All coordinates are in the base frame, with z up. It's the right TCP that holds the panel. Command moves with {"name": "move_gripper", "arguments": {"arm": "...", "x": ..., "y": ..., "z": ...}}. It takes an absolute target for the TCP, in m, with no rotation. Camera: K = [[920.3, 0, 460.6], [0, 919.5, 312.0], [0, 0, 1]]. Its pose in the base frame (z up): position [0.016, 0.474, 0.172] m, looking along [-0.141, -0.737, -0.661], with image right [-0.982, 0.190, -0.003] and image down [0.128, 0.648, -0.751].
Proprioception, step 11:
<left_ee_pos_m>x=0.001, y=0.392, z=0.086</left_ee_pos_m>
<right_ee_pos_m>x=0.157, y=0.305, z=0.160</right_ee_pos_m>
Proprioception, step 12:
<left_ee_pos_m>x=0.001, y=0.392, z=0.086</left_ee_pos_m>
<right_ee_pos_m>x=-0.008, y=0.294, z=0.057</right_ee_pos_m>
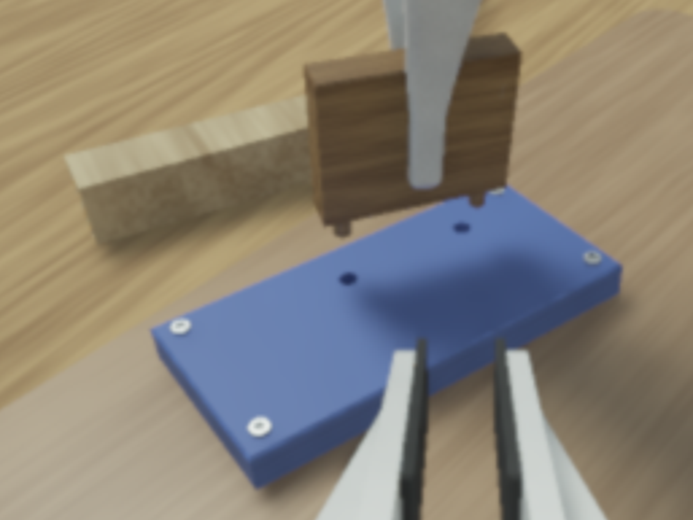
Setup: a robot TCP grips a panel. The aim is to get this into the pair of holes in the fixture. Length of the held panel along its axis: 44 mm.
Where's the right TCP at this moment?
x=-0.008, y=0.294, z=0.057

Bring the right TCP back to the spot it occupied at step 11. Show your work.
Now at x=-0.008, y=0.294, z=0.057
Move by x=0.165, y=0.011, z=0.103
x: -0.008 + 0.165 = 0.157
y: 0.294 + 0.011 = 0.305
z: 0.057 + 0.103 = 0.160
=> {"name": "move_gripper", "arguments": {"arm": "right", "x": 0.157, "y": 0.305, "z": 0.160}}
